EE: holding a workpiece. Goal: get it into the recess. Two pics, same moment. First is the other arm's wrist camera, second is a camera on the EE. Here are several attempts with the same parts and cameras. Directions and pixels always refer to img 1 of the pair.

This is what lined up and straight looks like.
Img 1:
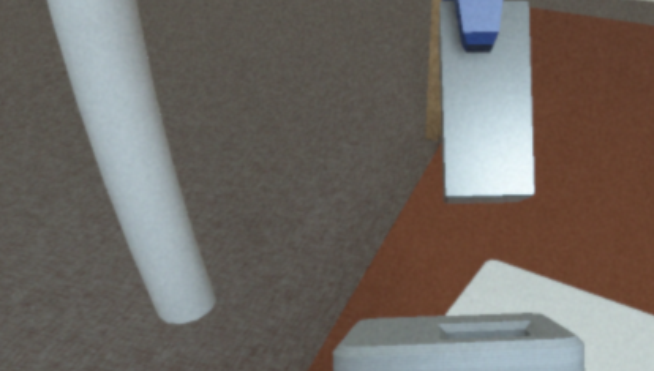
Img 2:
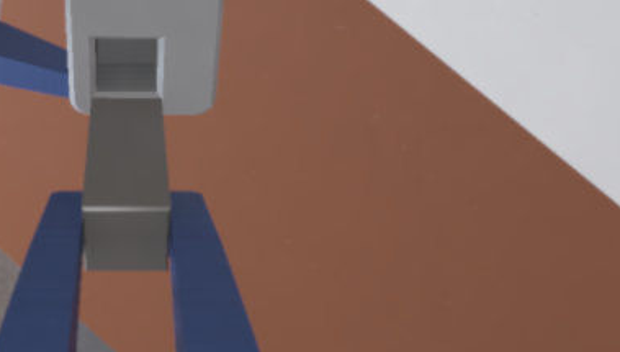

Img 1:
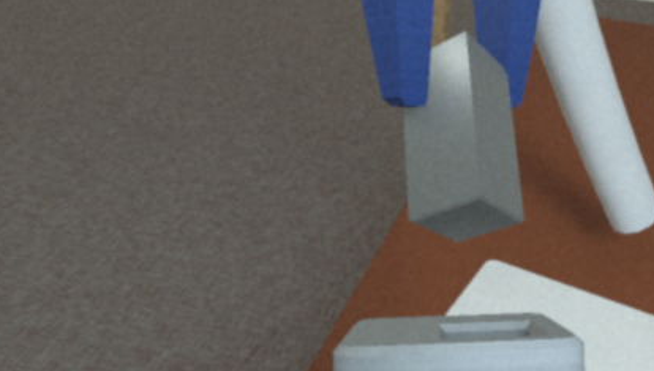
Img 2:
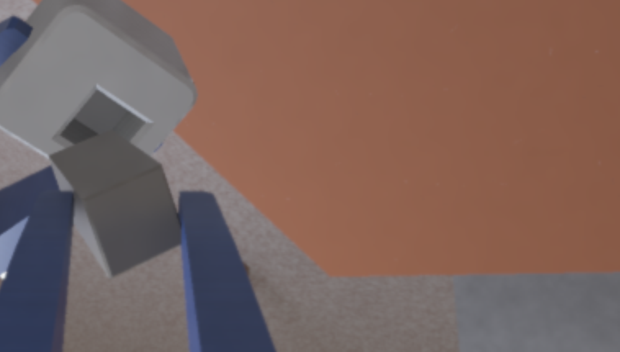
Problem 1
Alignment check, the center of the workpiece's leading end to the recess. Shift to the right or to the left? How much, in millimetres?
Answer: 4 mm right
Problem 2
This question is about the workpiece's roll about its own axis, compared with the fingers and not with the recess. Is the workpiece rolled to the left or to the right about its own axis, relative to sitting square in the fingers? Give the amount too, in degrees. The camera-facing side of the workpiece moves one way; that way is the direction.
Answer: 19° right
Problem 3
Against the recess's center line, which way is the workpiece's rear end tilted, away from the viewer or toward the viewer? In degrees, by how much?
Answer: 21° away
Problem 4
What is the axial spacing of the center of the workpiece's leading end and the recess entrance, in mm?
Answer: 21

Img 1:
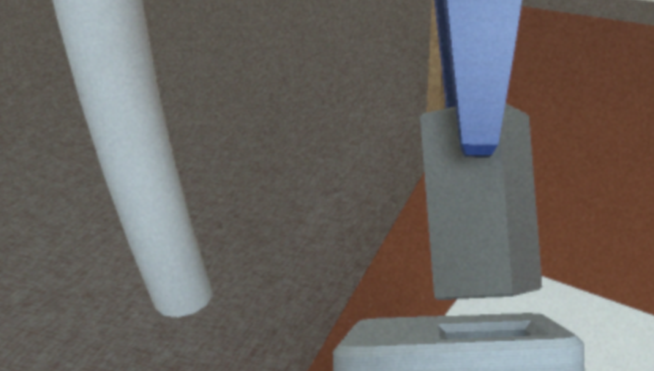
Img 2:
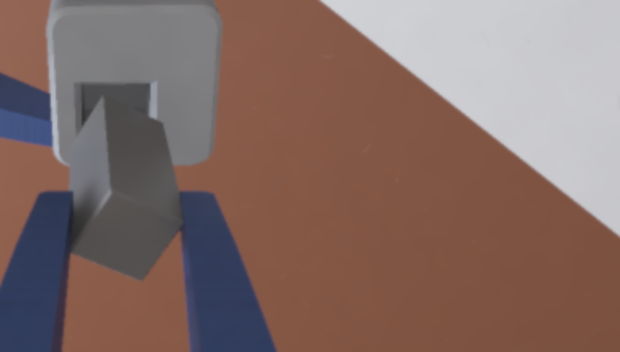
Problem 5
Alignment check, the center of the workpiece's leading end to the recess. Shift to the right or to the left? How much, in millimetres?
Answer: 0 mm
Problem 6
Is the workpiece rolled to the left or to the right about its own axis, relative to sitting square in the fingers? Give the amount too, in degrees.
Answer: 30° left
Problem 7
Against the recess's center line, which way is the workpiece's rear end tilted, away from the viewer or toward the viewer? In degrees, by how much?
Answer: 2° away
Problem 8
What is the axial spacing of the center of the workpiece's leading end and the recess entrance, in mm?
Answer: 7

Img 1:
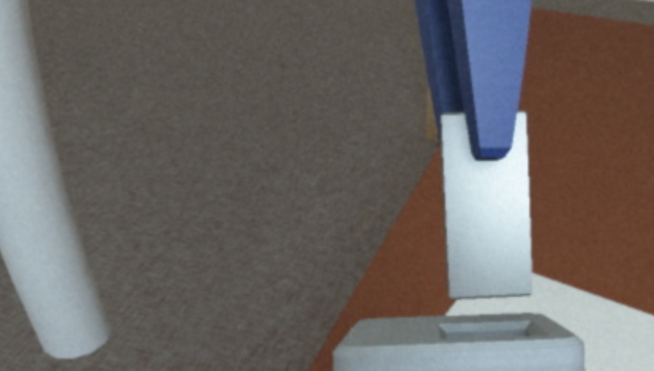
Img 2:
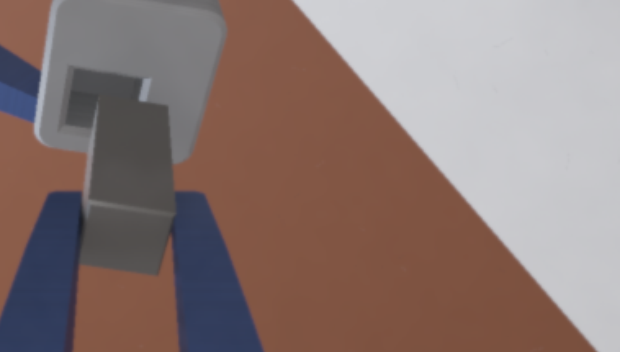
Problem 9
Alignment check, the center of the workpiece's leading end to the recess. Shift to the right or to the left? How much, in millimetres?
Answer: 0 mm
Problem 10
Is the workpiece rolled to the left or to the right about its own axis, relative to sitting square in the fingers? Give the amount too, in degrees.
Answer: 10° left
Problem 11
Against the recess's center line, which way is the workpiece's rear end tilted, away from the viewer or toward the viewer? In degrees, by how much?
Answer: 1° toward
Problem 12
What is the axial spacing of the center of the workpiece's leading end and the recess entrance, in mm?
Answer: 6

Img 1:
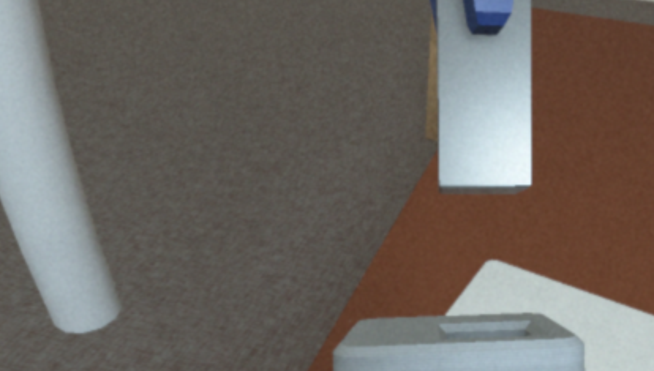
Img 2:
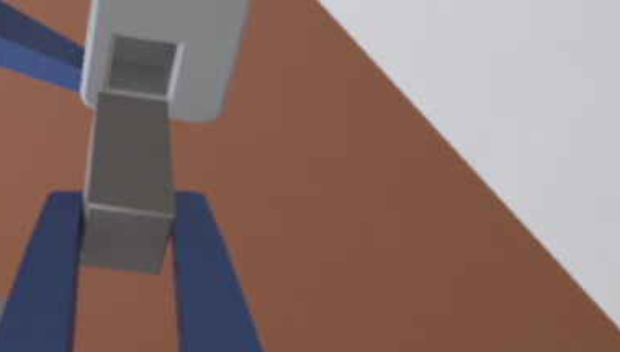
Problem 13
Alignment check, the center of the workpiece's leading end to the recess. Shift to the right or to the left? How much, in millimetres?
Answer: 1 mm right
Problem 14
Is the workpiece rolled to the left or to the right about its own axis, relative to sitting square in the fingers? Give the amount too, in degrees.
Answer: 9° left
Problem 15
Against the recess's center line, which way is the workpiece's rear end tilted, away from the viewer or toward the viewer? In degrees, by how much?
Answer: 0°
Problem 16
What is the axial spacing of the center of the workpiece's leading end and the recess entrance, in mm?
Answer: 27
